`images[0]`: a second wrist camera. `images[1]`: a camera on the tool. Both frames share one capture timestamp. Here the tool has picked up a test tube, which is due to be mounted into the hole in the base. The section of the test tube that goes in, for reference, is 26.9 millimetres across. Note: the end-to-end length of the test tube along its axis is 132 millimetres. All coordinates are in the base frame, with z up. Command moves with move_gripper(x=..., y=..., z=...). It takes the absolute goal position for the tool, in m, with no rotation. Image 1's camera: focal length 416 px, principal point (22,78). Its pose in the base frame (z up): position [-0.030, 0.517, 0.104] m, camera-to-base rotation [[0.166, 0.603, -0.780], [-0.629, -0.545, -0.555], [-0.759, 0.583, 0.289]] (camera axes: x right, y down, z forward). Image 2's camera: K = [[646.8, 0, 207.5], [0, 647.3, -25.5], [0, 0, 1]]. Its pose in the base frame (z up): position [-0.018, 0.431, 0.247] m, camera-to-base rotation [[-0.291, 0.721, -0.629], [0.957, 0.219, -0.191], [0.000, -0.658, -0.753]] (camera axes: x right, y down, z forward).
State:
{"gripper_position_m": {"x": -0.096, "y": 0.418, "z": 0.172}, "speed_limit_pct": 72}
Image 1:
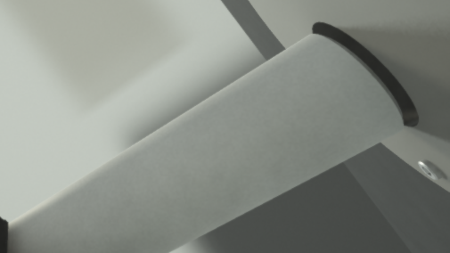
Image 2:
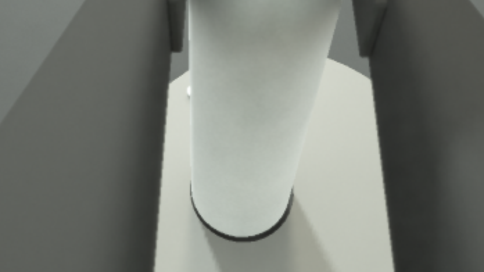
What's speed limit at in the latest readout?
72%
